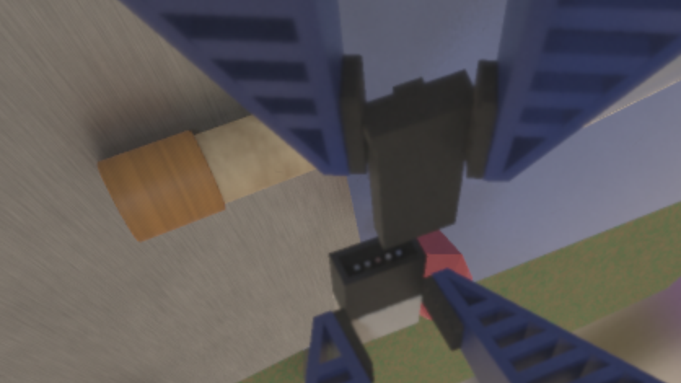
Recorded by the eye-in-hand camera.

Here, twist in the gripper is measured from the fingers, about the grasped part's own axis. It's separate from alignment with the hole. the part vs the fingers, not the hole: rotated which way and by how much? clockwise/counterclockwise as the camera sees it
counterclockwise, 24°
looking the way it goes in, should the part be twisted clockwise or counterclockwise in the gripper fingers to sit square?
clockwise
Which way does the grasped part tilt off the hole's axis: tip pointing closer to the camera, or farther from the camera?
Farther
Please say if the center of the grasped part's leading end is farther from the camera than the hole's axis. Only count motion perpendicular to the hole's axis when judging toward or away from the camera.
Yes
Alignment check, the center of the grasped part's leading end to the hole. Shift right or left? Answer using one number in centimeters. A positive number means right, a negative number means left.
-0.60
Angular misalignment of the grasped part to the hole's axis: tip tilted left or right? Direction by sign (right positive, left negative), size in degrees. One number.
2
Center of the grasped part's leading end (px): (414, 226)
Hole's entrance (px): (378, 254)
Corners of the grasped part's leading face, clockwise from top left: (374, 228), (444, 202), (455, 224), (383, 250)
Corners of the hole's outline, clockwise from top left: (337, 256), (406, 232), (418, 253), (348, 277)
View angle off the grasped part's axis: 30°
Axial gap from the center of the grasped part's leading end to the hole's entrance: 0.46 cm
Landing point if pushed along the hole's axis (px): (413, 243)
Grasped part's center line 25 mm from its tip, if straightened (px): (427, 102)
